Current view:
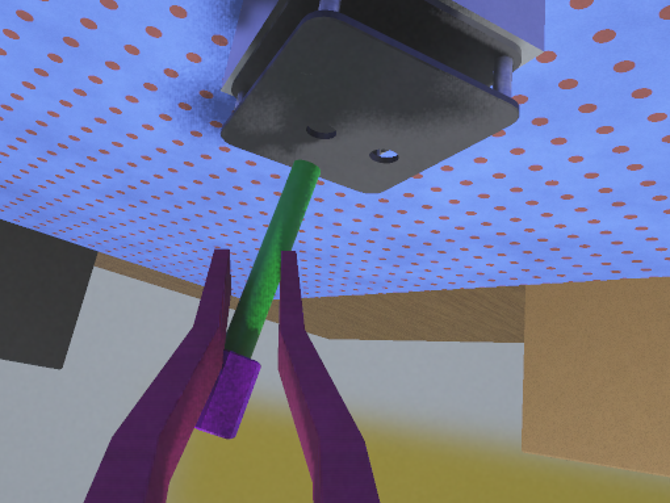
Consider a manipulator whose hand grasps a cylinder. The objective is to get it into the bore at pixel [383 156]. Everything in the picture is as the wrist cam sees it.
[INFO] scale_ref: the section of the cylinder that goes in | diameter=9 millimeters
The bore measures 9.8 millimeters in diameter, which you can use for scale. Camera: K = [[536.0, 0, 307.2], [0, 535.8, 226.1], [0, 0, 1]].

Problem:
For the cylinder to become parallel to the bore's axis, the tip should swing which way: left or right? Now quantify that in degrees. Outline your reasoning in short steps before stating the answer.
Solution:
Tip at [307, 167]
50 mm back along its center line: [249, 318]
If it were straight, that would be at [278, 325]
The difference has a component of 30.7 px left
At about 3.52 px/mm, that's 30.7 / 3.52 = 8.7 mm
Its tail end leans asin(8.7 / 50) = 10° that way, so its tip points right
Final answer: Left, 10°
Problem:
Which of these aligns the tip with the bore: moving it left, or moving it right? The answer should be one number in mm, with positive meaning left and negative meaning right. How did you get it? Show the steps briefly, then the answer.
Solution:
Tip at [307, 167], bore at [383, 156]
Gap along the axis ≈ 11.9 mm
Pushed straight in, it lands at [313, 134]
Its miss has a component of 73.2 px left
Scale that way ≈ 3.08 px/mm
Offset = 73.2 / 3.08 = 23.8 mm
Final answer: -23.8
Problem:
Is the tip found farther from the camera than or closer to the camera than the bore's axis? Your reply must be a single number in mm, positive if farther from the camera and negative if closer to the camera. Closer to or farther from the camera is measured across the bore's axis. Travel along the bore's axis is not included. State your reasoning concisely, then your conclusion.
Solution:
Tip at [307, 167], bore at [383, 156]
Gap along the axis ≈ 11.9 mm
Pushed straight in, it lands at [313, 134]
Its miss has a component of 12.0 px closer to the camera
Scale that way ≈ 1.49 px/mm
Offset = 12.0 / 1.49 = 8.1 mm
Final answer: -8.1
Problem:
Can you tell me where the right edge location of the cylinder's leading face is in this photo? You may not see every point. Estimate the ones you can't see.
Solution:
[320, 171]
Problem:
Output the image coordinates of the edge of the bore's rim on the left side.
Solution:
[369, 154]
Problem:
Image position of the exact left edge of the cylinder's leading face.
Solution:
[293, 163]
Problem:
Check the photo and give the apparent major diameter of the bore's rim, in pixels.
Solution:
29 px
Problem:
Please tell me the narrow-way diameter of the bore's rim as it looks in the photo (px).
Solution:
14 px
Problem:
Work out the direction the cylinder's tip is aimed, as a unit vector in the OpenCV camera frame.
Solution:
[0.33, -0.89, 0.31]
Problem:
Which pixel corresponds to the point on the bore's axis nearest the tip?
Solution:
[379, 189]
